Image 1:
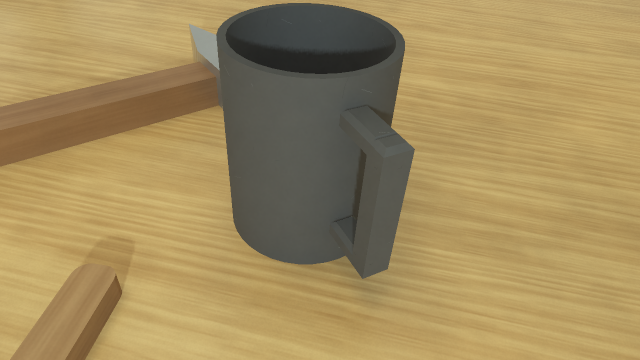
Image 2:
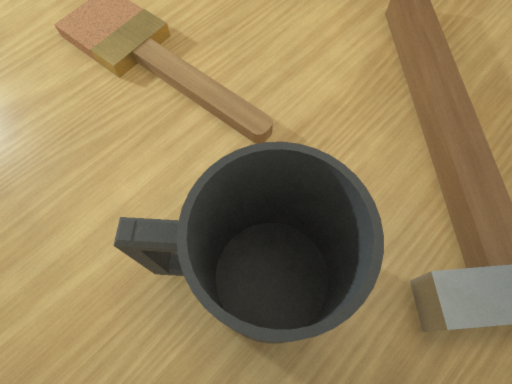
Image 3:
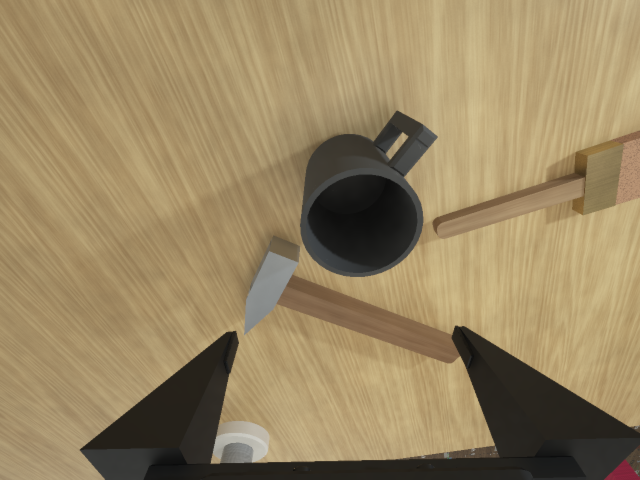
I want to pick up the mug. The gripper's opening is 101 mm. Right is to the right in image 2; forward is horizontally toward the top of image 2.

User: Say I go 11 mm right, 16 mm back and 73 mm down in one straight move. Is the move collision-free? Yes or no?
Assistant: No
